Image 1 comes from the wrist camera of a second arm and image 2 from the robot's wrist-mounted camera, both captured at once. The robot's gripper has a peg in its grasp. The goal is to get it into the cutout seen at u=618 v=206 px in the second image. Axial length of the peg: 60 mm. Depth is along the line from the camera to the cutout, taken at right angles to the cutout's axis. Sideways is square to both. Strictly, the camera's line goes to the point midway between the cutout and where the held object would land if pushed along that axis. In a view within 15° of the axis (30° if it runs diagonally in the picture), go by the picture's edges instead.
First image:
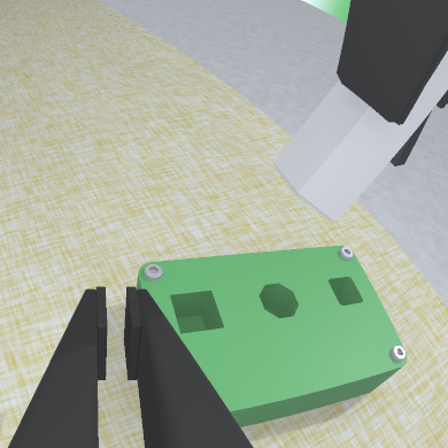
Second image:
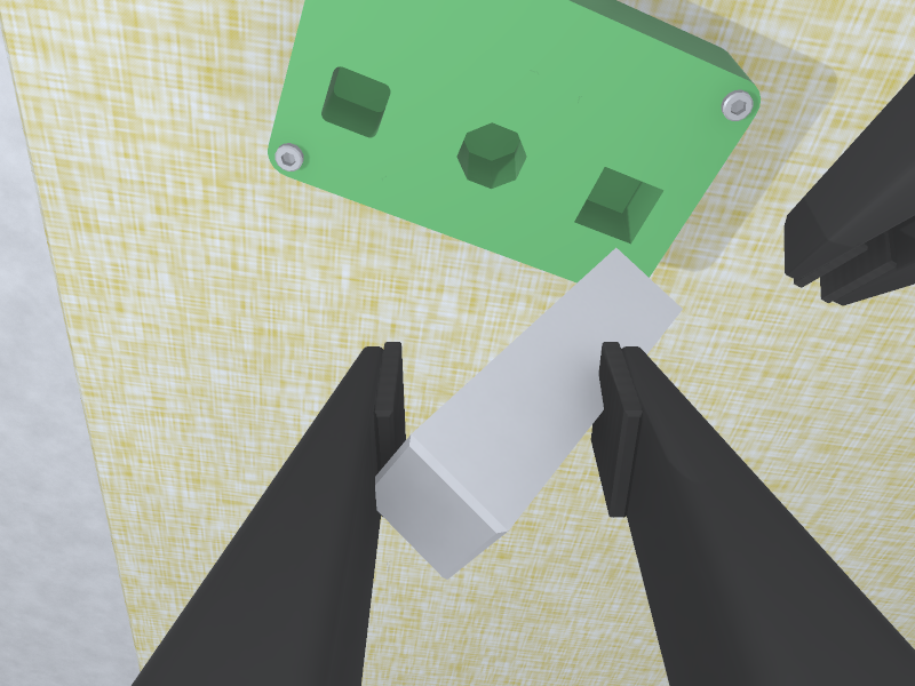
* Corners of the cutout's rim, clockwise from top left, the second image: [604, 166], [664, 190], [630, 244], [574, 222]
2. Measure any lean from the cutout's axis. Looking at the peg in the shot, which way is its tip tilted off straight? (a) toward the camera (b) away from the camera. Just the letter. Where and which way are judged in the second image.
b
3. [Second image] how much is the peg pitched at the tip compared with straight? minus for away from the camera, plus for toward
-16°
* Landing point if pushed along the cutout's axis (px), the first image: [235, 326]
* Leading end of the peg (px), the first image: [302, 193]
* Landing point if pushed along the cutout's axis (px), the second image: [588, 158]
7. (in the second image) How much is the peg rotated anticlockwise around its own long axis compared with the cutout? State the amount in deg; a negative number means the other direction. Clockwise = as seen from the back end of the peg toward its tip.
-9
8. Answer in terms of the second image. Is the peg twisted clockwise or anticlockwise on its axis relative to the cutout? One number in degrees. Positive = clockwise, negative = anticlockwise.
9
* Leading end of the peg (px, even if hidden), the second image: [623, 303]
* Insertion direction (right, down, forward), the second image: [0.04, -0.60, 0.80]
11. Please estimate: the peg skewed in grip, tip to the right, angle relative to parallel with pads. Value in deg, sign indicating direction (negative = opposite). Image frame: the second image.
32
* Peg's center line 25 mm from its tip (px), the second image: [560, 371]
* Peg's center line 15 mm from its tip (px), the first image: [341, 147]
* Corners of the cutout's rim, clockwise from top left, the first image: [169, 295], [211, 290], [224, 327], [180, 333]
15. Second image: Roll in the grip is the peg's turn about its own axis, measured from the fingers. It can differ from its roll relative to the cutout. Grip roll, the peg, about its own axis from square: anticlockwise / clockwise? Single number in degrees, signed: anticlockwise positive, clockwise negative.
-32
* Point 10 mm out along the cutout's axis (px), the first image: [203, 294]
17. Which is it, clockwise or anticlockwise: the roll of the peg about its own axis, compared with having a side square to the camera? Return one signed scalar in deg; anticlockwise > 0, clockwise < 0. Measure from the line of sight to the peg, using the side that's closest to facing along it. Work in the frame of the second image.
-2
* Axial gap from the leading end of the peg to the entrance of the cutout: 60.7 mm
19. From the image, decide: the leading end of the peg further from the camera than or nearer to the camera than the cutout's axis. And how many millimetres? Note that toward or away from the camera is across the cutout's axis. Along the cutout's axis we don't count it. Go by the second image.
14.4 mm nearer
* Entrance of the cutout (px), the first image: [196, 311]
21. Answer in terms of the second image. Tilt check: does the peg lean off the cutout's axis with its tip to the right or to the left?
Right
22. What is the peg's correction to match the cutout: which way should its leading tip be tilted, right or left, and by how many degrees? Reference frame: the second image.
Left, 26 degrees
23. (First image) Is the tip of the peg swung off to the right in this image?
No.
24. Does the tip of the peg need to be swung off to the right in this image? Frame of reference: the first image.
Yes.
